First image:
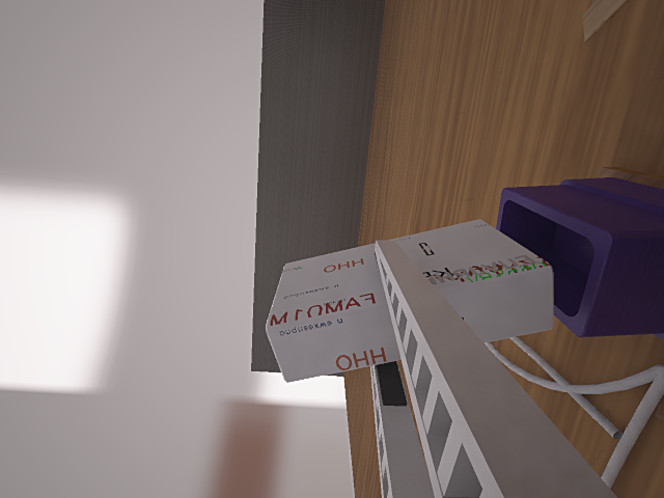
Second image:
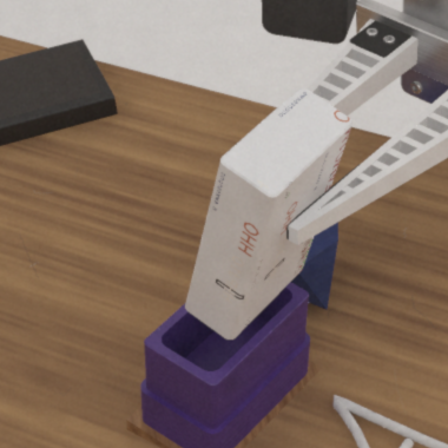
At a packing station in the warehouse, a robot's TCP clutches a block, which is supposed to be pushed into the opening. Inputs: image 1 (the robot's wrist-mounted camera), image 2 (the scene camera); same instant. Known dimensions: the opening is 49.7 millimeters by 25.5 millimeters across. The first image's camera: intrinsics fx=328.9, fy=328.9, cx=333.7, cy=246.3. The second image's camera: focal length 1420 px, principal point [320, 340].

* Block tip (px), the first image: [511, 265]
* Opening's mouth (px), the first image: [534, 250]
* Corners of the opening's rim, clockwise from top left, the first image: [504, 197], [598, 242], [575, 323], [495, 254]
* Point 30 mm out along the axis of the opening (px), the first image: [449, 254]
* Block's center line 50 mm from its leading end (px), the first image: [364, 297]
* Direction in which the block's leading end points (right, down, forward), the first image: [0.97, -0.22, -0.07]
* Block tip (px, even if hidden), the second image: [244, 287]
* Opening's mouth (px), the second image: [228, 317]
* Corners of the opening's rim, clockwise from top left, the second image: [155, 340], [242, 262], [297, 294], [212, 375]
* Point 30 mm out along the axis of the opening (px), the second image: [229, 258]
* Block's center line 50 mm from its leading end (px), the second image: [271, 198]
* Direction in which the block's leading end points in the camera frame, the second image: [-0.22, 0.56, 0.80]
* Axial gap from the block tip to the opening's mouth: 11 mm
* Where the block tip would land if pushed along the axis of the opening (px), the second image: [244, 308]
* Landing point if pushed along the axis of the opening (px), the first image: [545, 264]
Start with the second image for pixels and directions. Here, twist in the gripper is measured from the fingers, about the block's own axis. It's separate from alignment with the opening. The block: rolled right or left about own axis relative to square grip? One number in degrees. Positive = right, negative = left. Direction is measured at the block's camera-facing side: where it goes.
5
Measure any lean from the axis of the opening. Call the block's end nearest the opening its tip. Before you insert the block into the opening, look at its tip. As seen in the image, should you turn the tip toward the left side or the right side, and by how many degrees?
The right side, 9 degrees
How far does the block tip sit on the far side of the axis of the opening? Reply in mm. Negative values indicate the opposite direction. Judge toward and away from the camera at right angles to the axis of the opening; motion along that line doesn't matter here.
4
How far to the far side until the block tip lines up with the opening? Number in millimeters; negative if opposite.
-4
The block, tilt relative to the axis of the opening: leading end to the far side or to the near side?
Far side
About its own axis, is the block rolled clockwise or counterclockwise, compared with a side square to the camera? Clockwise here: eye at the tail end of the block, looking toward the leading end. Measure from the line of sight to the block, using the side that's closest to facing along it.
Clockwise
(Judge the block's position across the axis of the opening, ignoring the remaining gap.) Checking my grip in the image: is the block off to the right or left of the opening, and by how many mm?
Right, 6 mm
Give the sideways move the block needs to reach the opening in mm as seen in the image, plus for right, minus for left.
-6 mm
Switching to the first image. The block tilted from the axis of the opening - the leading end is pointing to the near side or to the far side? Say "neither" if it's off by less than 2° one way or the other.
Near side
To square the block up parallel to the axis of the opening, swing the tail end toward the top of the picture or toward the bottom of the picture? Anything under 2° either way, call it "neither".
Up
